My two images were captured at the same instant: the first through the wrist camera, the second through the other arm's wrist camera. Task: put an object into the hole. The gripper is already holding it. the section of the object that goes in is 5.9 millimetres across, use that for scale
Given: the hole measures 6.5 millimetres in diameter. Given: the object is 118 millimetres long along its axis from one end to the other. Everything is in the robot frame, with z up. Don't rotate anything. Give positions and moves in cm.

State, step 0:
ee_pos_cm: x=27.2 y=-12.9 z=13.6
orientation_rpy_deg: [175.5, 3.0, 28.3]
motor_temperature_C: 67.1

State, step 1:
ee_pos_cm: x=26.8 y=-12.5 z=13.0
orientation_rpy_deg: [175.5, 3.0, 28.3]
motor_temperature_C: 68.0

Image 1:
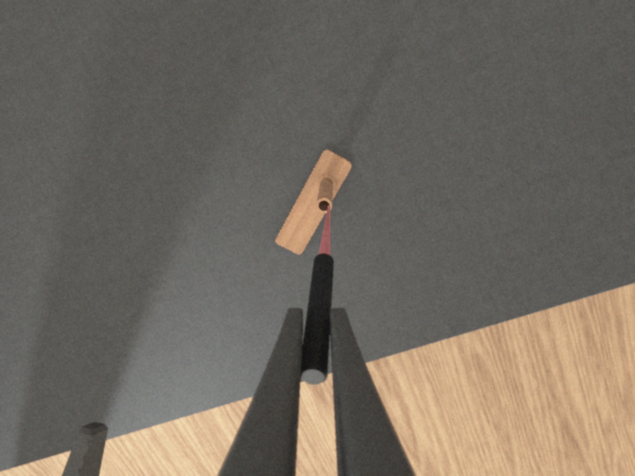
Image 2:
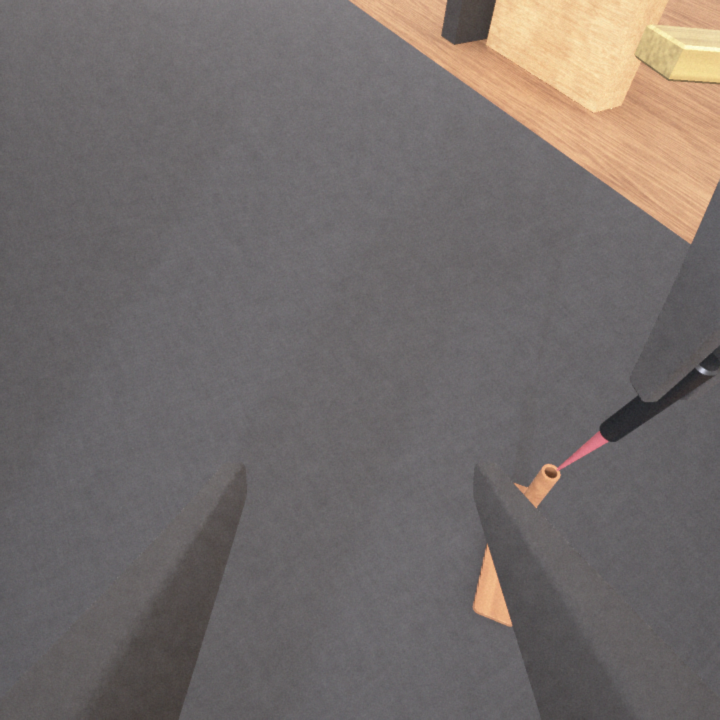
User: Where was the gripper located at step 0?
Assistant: x=27.2 y=-12.9 z=13.6
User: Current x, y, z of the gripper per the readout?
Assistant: x=26.8 y=-12.5 z=13.0
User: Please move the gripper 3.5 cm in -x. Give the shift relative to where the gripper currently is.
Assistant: x=-3.5 y=0.0 z=0.0
